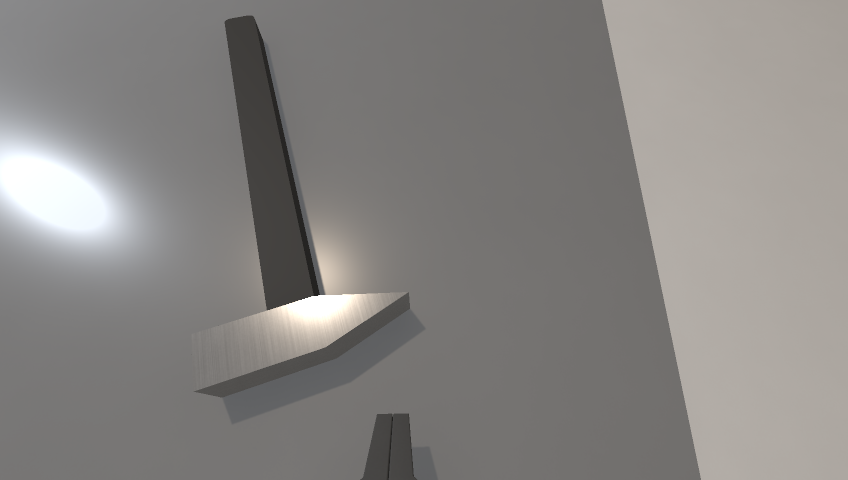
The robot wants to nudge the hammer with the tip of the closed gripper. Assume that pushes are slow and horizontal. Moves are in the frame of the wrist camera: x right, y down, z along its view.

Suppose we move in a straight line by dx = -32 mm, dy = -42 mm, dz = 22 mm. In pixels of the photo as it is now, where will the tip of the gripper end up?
[326, 311]

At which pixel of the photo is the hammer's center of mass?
[287, 301]

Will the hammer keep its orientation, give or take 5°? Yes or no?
No
